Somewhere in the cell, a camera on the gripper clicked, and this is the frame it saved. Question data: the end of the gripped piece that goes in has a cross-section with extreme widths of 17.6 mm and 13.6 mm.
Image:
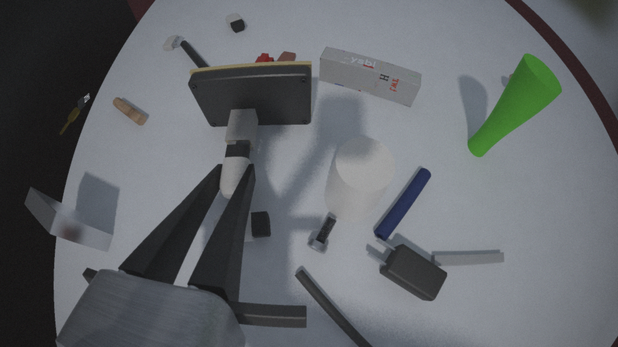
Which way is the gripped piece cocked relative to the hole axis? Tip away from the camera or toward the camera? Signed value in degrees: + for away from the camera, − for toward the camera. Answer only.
0
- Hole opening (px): (239, 145)
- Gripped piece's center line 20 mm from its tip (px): (236, 170)
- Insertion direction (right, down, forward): [0.00, -0.90, 0.44]
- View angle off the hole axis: 60 degrees
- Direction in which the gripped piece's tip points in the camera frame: [0.00, -0.90, 0.44]
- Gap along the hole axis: 2.9 mm
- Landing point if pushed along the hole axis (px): (240, 145)
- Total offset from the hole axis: 0.2 mm
